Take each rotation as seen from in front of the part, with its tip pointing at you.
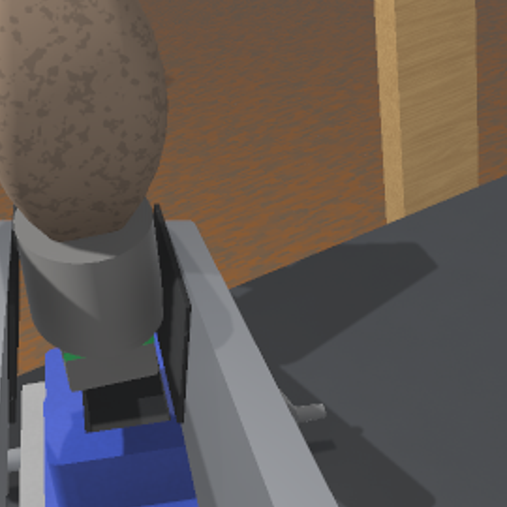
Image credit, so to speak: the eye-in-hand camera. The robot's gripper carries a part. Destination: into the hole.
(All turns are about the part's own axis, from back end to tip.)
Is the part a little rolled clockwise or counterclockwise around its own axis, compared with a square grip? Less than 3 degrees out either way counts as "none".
Clockwise
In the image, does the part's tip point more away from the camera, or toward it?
Away
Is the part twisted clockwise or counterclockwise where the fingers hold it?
Clockwise
